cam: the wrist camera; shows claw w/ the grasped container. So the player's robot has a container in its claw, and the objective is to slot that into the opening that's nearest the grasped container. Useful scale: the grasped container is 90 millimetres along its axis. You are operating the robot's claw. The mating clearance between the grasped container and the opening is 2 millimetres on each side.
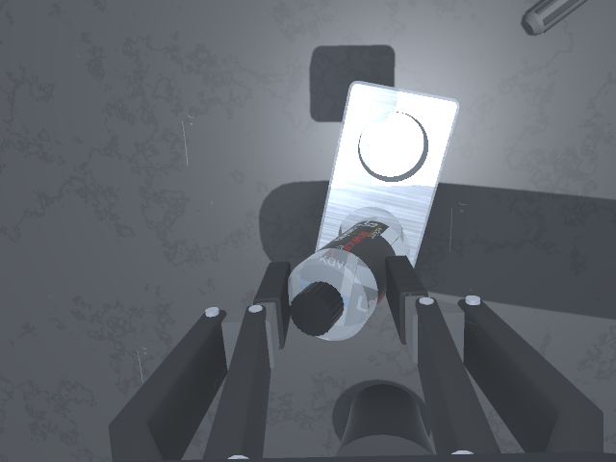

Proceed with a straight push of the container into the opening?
Not yet. Swing the container's tail end 17 degrees right, pivoting on its leading end. Move the container 5 mm left and 2 mm farther from the camera. Then guide it straight in.
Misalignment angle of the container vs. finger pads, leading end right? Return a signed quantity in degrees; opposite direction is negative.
23
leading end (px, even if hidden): (378, 247)
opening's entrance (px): (370, 238)
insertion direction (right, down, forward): [0.16, -0.26, 0.95]
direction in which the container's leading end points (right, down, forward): [0.44, -0.26, 0.86]
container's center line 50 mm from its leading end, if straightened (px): (378, 279)
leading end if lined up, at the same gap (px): (369, 250)
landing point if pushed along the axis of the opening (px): (378, 235)
